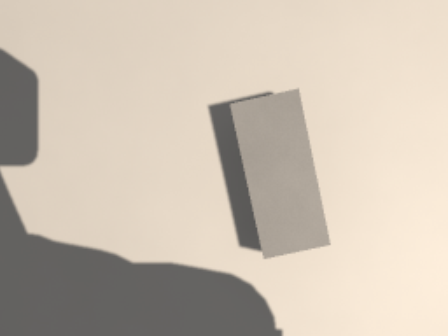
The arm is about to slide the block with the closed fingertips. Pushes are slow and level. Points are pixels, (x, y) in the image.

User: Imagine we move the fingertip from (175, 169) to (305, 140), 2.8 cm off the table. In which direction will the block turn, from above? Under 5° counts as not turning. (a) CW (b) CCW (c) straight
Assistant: a
